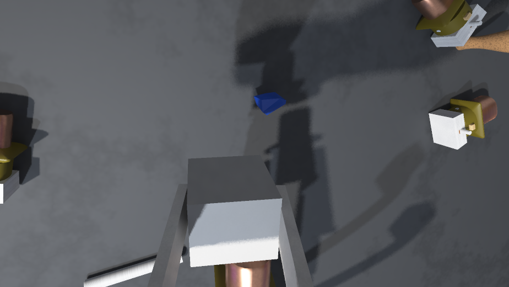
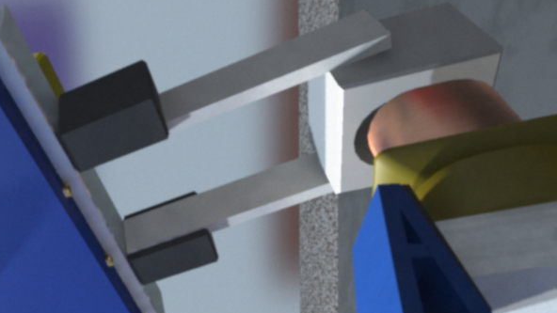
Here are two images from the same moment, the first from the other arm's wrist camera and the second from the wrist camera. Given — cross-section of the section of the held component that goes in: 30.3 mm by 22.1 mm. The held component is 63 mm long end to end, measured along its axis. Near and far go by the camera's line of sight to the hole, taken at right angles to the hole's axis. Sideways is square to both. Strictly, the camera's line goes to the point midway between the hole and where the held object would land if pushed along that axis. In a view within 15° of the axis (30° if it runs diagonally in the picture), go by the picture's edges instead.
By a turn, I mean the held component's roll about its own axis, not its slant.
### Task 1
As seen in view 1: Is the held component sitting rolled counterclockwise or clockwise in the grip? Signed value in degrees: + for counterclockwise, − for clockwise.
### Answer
-15
